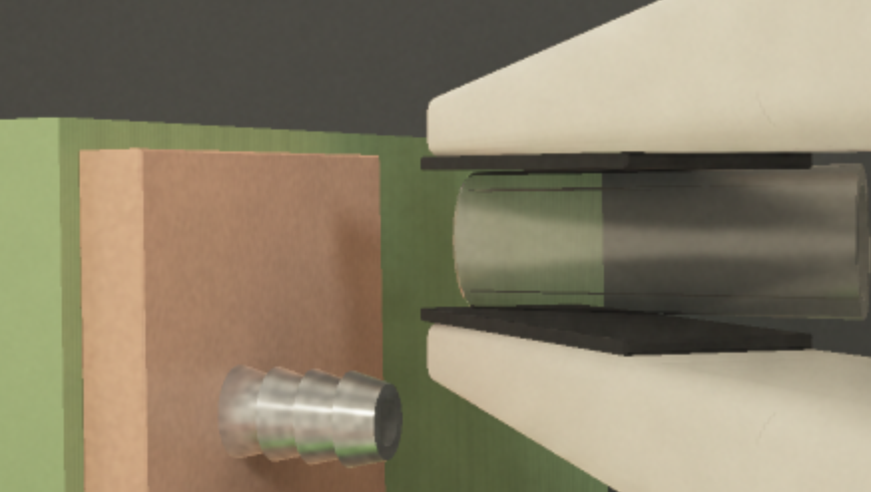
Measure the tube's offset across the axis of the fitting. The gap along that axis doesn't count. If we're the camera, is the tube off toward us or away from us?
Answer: away from us
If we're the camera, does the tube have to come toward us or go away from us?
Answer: toward us
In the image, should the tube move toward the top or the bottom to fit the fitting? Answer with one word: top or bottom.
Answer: bottom
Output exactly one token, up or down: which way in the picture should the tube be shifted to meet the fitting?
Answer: down
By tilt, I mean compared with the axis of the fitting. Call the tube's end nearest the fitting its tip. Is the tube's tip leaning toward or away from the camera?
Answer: It's leaning toward the camera.
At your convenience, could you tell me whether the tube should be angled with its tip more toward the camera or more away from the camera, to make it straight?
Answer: Away
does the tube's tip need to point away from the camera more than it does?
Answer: yes
